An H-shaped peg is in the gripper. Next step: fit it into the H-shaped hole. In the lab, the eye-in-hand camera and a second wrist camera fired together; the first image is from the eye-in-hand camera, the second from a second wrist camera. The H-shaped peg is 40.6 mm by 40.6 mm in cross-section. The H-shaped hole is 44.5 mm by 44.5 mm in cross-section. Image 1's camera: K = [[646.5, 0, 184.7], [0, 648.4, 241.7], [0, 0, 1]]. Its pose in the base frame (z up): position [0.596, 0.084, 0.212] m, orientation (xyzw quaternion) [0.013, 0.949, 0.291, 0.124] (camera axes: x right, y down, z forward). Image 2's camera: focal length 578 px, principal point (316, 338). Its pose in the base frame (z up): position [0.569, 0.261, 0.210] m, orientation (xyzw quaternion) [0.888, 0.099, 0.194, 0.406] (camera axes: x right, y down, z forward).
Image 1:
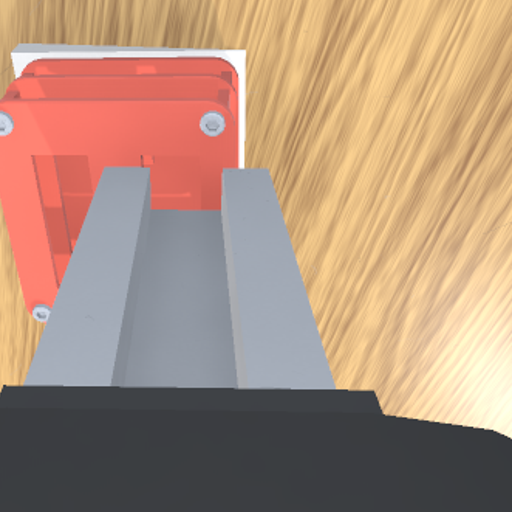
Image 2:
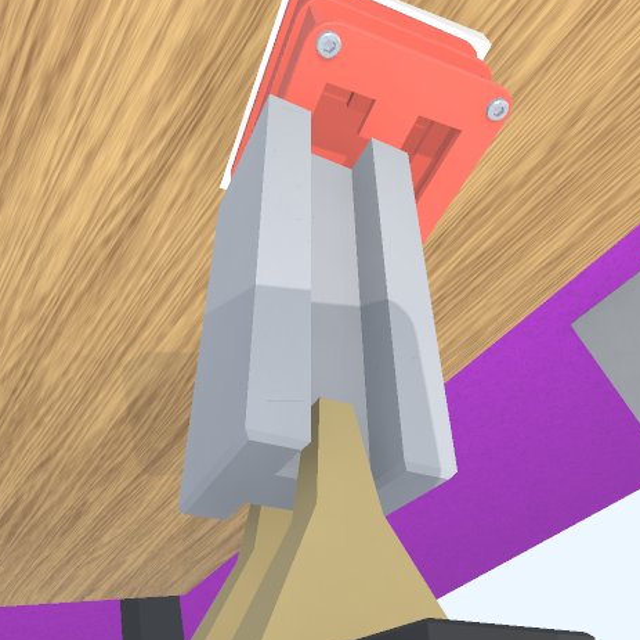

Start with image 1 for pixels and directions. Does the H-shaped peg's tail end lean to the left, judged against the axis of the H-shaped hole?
no

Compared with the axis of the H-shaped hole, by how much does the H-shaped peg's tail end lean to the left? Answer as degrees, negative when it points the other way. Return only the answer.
-3

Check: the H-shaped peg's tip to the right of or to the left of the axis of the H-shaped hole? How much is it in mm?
17.4 mm right

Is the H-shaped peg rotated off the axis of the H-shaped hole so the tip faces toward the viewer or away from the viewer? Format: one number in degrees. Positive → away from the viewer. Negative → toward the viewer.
9

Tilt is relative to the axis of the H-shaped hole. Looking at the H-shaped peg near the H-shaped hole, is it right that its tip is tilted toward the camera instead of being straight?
No

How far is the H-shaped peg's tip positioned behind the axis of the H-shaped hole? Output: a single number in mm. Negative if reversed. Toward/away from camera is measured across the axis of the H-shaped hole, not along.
-7.0

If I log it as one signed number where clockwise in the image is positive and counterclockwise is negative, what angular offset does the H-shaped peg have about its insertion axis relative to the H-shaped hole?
2°

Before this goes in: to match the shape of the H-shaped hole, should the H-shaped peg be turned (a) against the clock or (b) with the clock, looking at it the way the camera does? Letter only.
a
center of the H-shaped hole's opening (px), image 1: (122, 227)
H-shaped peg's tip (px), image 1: (185, 239)
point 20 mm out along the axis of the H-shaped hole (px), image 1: (108, 270)
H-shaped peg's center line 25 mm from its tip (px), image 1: (184, 287)
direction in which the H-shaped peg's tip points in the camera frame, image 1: [0.01, -0.44, 0.90]
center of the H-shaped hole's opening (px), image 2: (363, 173)
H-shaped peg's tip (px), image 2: (308, 178)
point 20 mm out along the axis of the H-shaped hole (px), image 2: (377, 213)
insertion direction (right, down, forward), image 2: [-0.15, -0.75, 0.65]
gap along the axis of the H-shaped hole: 8.2 mm
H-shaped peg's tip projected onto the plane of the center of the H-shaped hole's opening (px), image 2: (305, 163)
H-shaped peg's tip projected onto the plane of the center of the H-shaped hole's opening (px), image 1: (188, 222)

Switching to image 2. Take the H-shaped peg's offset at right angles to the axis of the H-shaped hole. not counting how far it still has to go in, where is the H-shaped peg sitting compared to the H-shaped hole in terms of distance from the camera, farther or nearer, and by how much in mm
nearer, 10.1 mm
